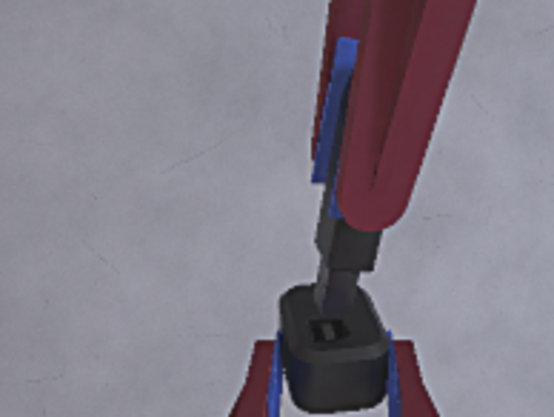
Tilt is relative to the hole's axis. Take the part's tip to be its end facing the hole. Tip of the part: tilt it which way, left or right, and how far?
9° to the right
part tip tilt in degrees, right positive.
-9
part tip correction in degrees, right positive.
9
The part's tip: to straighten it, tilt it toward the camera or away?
Away, by 5°.
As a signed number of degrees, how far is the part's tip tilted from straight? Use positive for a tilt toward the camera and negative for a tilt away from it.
+5°
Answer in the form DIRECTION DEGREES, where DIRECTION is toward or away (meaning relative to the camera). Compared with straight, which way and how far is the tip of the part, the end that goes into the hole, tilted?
toward 5
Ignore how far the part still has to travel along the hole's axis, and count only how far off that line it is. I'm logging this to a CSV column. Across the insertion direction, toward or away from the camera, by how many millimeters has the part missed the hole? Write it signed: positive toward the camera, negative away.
-4
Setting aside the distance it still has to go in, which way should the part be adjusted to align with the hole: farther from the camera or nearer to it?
Nearer
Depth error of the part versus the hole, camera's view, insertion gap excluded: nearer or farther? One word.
farther
